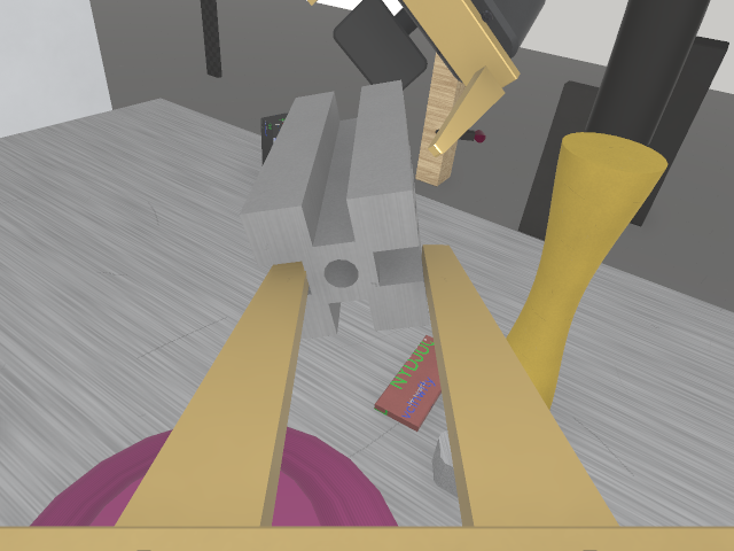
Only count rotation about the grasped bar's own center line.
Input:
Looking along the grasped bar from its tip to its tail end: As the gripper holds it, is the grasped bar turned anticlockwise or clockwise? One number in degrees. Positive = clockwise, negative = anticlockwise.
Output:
10
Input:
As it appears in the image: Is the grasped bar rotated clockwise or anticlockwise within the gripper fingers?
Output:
anticlockwise
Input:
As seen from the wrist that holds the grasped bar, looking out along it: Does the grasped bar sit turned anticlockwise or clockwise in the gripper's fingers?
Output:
anticlockwise
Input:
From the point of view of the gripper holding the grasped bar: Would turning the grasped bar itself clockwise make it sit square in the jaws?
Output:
yes
